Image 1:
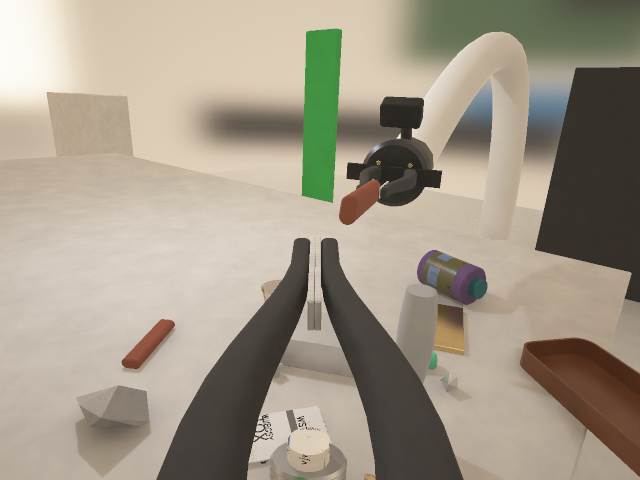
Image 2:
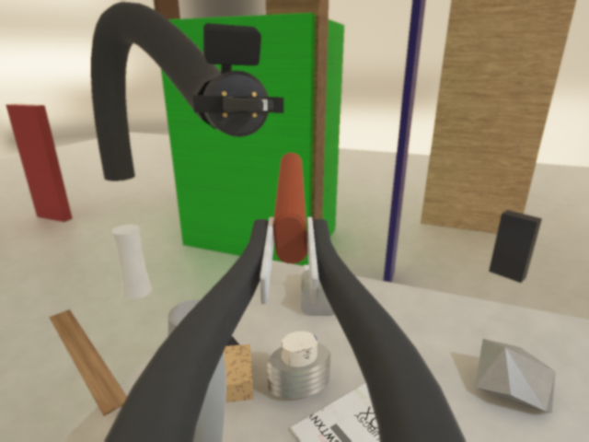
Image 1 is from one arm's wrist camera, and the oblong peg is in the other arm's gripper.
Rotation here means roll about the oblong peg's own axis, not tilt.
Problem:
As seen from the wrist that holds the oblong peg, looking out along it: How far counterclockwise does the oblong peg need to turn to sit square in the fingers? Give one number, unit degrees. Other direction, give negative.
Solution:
-5

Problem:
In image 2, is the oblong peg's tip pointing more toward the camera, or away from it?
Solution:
Away

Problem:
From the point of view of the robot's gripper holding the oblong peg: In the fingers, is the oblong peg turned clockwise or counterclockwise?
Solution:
Counterclockwise
